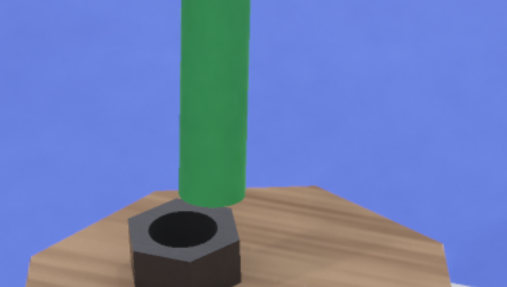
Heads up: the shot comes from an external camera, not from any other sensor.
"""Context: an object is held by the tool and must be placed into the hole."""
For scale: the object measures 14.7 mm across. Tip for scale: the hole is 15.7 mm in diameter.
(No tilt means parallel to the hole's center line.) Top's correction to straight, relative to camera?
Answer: 6° toward the camera.
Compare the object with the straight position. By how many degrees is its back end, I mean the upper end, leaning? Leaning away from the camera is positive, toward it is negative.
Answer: +6°
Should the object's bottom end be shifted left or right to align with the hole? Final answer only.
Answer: Left
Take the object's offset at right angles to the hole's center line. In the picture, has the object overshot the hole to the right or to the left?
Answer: It has overshot to the right.
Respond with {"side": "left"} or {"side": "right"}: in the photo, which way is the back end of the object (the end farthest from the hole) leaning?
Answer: {"side": "right"}
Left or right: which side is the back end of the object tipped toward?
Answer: Right
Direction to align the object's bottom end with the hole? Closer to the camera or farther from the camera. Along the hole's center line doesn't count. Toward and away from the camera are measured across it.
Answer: Farther
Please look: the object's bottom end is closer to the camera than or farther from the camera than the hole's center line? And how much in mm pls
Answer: Closer, 4.4 mm
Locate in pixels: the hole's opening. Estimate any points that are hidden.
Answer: (183, 229)
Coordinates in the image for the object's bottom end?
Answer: (212, 193)
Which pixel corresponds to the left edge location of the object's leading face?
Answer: (178, 193)
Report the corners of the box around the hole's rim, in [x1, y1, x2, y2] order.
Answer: [148, 211, 217, 247]
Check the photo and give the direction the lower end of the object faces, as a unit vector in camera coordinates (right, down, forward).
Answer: [-0.02, 0.93, 0.36]
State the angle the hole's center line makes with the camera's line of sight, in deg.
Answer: 58°
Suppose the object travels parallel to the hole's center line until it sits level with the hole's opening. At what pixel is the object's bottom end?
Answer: (214, 238)
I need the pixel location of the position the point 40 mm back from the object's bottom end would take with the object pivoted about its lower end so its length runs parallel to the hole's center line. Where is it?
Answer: (204, 29)
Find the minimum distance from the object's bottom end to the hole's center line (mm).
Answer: 8.1 mm
